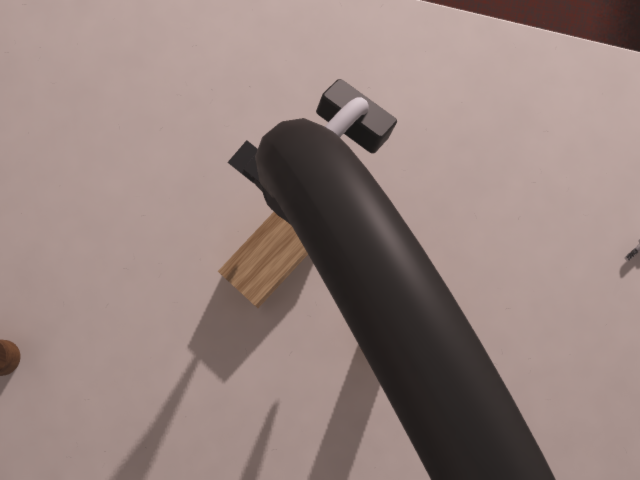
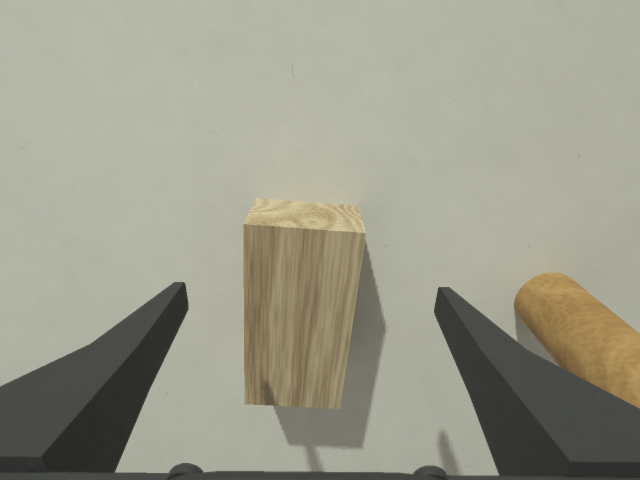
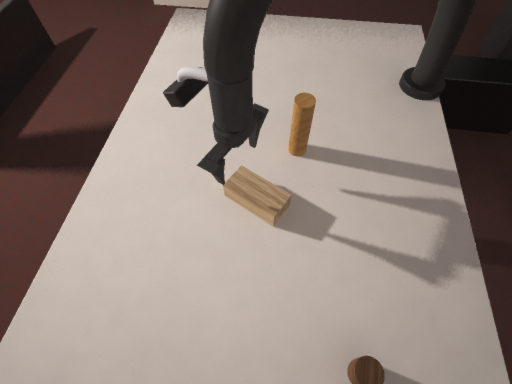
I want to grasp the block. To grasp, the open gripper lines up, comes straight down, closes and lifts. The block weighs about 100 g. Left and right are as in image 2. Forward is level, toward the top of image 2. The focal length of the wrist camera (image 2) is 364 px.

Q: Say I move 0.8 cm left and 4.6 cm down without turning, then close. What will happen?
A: It's held firmly, and lifts cleanly.
